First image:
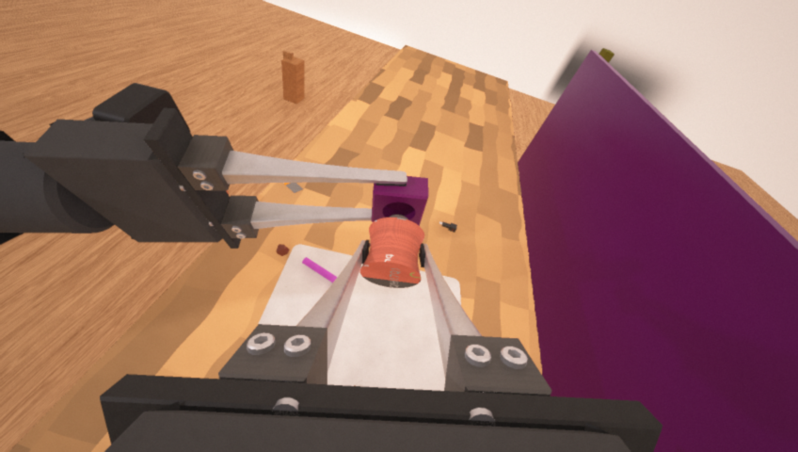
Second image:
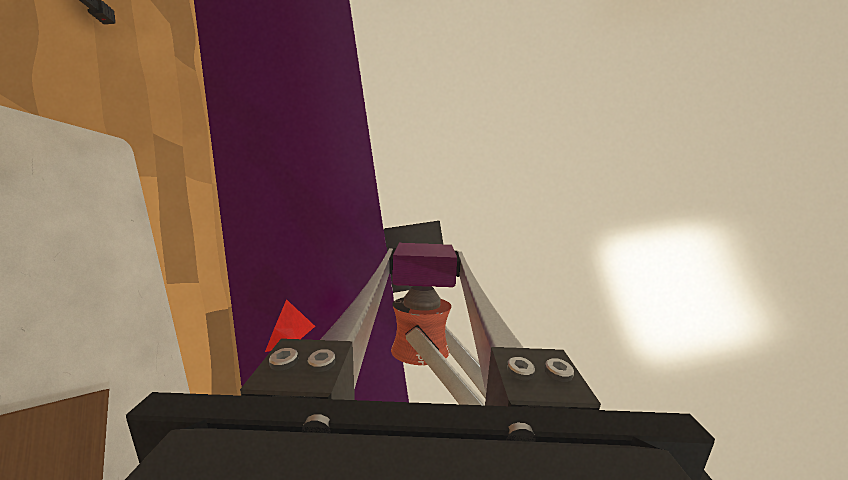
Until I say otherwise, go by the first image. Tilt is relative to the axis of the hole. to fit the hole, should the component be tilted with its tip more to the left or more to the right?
left
